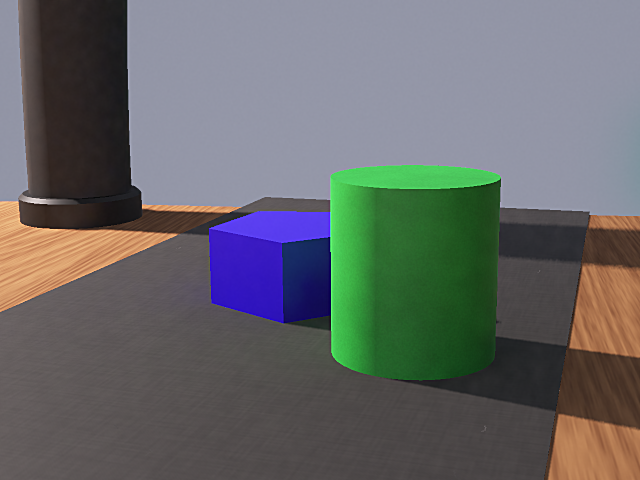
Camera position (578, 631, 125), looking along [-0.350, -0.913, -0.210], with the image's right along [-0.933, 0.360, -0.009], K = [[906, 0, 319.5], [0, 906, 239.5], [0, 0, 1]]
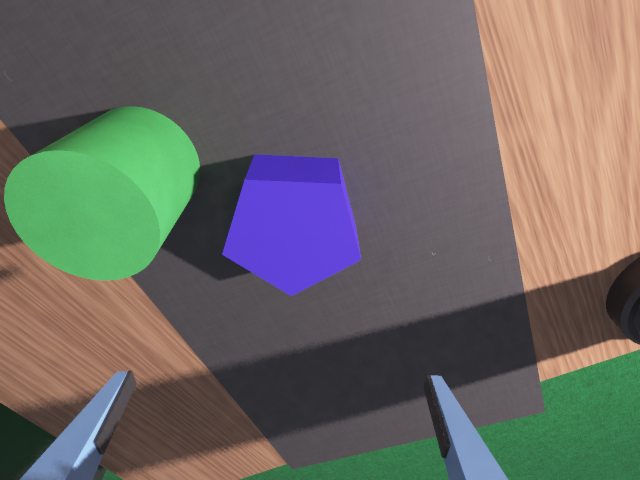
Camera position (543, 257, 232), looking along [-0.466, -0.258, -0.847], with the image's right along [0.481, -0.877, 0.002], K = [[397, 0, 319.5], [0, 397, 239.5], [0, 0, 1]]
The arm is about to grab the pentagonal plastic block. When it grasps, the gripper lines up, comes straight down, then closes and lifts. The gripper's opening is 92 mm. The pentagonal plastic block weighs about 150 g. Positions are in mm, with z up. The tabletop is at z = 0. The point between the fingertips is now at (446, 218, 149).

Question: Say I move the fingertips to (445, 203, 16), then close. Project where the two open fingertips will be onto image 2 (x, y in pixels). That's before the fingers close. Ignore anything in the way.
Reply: (243, 205) and (394, 208)

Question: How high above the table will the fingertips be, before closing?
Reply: 16 mm

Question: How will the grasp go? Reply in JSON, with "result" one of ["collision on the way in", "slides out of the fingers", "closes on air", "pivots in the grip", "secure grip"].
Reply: {"result": "collision on the way in"}
